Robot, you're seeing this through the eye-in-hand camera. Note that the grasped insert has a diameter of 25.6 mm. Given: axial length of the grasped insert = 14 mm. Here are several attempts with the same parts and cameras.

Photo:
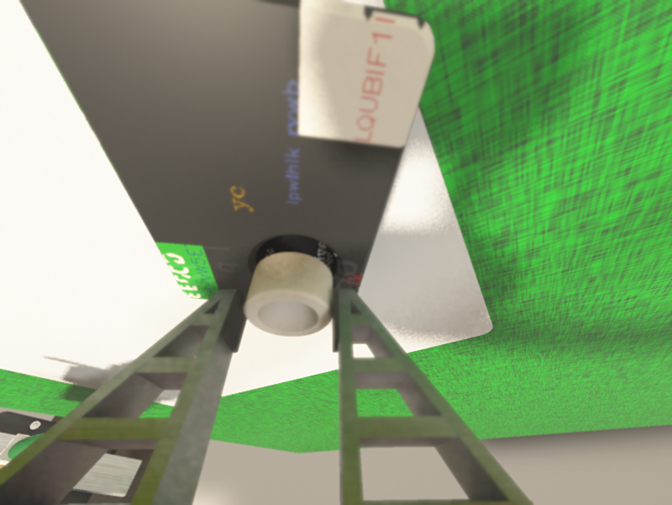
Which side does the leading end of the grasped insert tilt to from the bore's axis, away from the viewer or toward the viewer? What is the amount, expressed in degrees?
0°
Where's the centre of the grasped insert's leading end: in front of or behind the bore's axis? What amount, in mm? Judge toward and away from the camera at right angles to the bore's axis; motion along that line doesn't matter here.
behind, 1 mm
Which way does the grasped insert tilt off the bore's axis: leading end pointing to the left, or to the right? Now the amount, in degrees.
0°

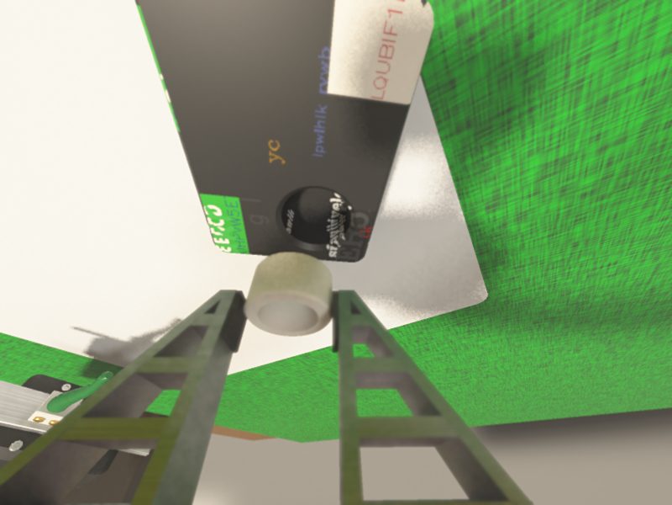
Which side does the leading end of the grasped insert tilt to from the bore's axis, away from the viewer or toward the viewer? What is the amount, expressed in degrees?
0°
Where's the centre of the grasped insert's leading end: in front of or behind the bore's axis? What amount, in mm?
behind, 5 mm
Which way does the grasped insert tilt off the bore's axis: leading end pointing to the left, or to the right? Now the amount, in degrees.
0°

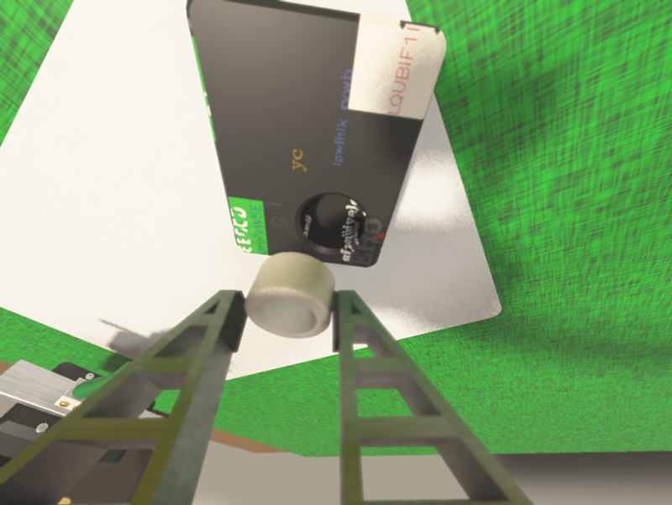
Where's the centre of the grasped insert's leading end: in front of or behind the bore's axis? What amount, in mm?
behind, 2 mm
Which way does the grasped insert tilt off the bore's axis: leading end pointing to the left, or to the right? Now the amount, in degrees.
right, 2°

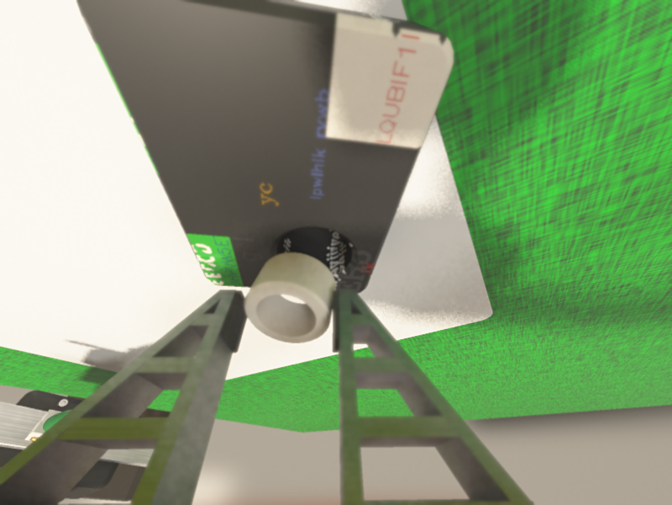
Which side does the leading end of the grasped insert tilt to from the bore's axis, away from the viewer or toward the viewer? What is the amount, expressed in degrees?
away, 13°
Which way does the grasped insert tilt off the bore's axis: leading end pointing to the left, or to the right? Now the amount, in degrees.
right, 9°

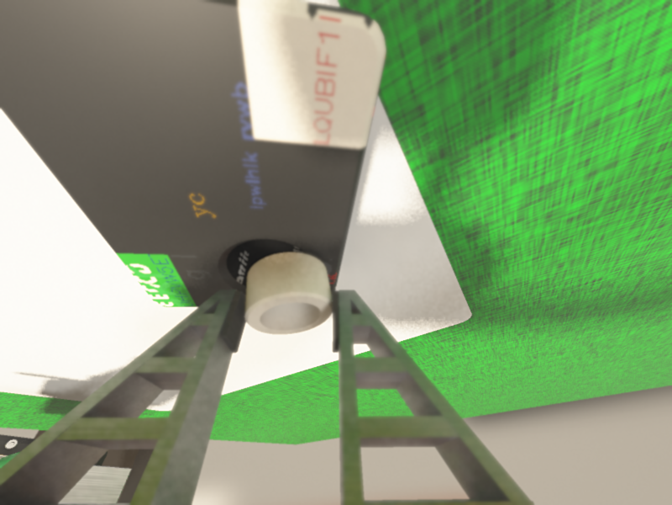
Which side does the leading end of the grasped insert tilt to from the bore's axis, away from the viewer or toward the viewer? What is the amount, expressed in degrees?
toward, 2°
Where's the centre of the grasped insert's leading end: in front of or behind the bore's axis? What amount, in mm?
in front, 2 mm
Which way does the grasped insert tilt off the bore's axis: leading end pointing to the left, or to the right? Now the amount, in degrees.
left, 7°

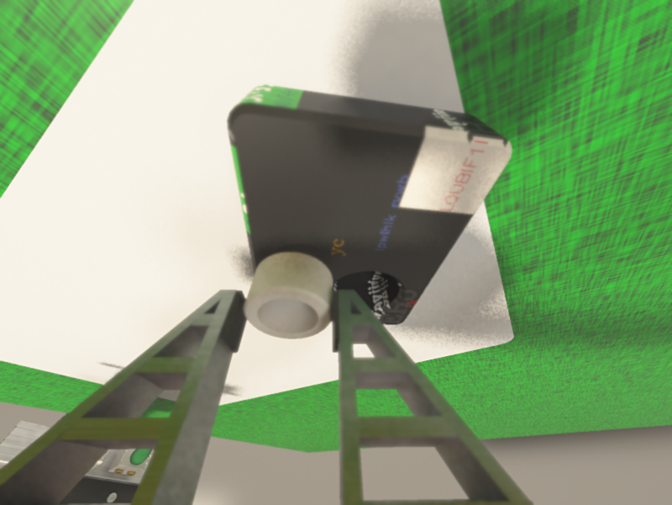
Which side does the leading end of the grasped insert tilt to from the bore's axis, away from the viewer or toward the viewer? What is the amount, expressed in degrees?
away, 4°
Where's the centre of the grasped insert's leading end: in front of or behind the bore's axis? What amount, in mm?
in front, 19 mm

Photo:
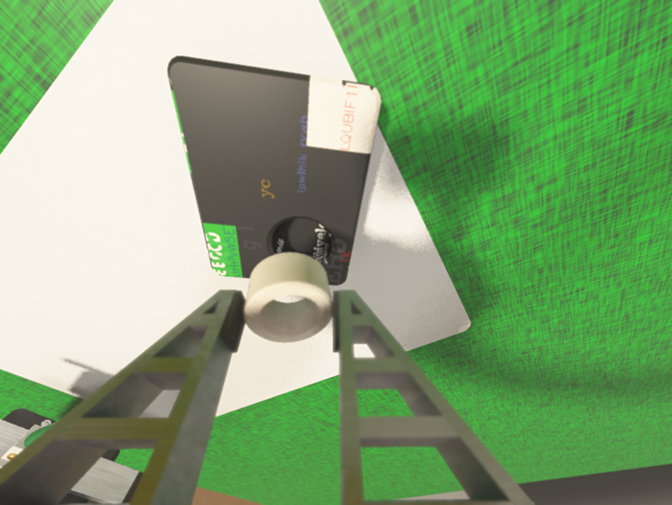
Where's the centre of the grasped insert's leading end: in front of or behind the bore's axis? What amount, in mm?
in front, 7 mm
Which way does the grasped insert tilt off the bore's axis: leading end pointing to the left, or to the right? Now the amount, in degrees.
left, 9°
